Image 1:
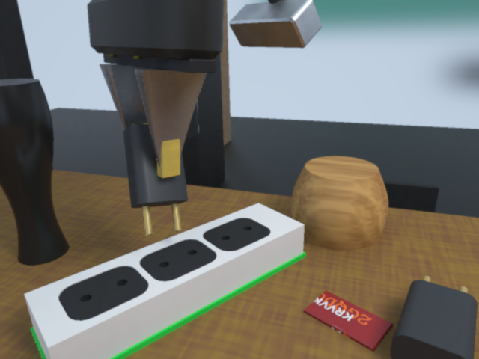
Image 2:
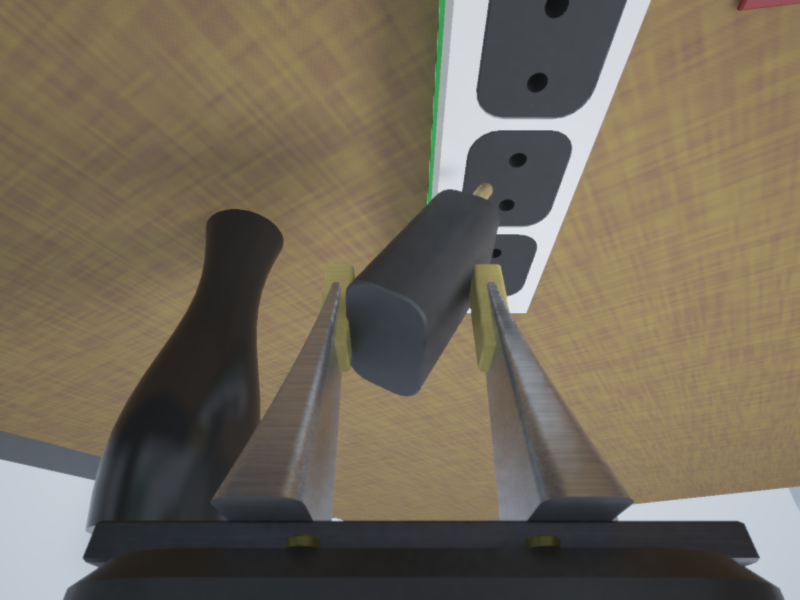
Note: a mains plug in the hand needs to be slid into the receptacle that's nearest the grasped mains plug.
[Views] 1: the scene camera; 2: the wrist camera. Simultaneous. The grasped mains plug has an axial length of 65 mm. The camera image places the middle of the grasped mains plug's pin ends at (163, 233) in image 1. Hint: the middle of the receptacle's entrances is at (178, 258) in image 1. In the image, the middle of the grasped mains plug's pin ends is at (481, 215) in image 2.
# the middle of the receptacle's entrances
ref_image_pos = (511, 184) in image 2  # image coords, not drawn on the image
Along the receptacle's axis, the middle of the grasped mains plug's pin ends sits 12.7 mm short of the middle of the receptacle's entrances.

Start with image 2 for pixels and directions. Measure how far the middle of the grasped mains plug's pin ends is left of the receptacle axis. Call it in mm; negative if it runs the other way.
11

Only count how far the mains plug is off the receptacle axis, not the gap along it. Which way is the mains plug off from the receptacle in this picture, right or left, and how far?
Left, 11 mm

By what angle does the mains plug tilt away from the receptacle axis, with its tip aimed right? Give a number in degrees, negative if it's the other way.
22

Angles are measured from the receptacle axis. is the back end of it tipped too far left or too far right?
left

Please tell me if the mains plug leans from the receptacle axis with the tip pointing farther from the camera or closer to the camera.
Farther

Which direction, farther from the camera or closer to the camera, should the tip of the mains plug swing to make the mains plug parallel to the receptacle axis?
Closer
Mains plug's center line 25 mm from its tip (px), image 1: (158, 192)
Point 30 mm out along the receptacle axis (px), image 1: (174, 212)
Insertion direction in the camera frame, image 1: [0.02, 0.93, 0.36]
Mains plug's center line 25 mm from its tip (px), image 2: (451, 255)
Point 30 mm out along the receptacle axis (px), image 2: (526, 251)
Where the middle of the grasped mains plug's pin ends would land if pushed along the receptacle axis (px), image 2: (477, 189)
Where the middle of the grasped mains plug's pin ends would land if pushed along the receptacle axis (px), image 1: (165, 251)
